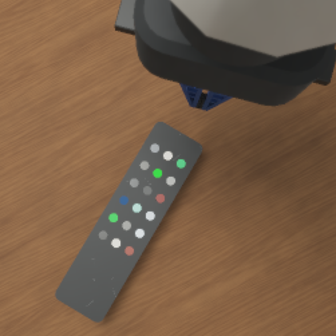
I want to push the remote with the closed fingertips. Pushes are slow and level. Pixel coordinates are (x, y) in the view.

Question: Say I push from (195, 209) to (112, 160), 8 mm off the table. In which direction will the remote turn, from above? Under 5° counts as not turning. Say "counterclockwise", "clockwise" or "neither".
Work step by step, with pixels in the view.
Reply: In the view, it goes mostly left.
The center of mass is at (129, 221).
The push's line passes above the center of mass.
Pushing left, above the center of mass, turns it counterclockwise.
Answer: counterclockwise
